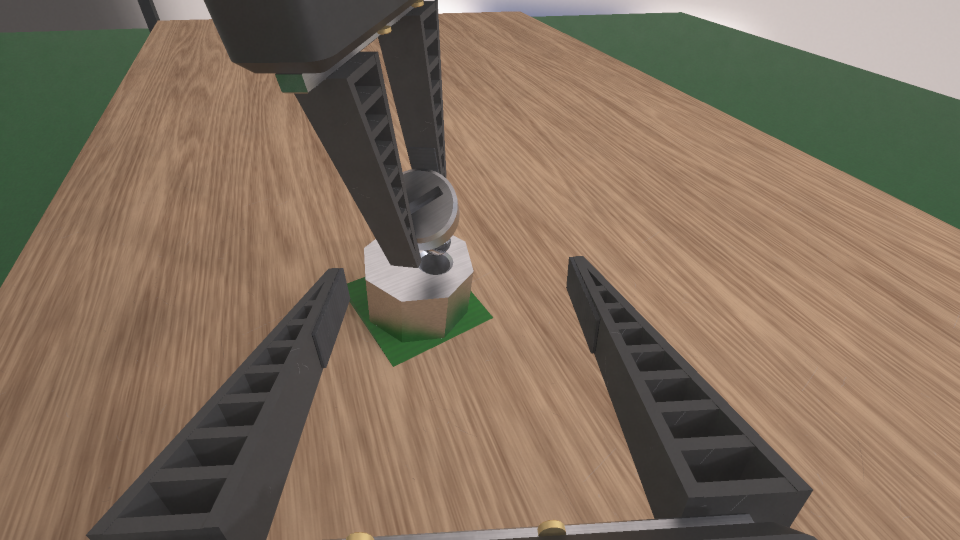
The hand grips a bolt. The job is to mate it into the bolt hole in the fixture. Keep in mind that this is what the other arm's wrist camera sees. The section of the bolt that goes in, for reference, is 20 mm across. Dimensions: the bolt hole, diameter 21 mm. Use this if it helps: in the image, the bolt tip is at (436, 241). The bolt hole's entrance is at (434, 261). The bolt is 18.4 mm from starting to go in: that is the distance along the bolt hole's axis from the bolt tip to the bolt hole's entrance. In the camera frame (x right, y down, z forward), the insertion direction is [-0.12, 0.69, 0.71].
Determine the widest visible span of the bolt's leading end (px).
28
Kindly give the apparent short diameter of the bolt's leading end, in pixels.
27
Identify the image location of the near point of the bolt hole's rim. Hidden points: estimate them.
(434, 272)
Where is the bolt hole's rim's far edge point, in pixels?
(435, 250)
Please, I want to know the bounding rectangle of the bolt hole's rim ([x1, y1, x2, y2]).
[419, 250, 450, 272]
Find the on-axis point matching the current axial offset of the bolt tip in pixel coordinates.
(436, 241)
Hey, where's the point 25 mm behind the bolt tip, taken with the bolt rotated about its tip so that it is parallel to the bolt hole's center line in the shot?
(438, 211)
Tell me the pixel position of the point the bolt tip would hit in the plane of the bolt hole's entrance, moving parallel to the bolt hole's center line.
(435, 261)
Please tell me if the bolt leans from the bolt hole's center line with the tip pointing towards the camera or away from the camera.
away
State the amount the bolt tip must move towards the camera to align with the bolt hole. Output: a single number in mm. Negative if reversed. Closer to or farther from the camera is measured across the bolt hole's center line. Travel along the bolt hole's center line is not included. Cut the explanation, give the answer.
0.2
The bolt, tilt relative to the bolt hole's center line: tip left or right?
right
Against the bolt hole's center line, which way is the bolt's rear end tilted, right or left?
left
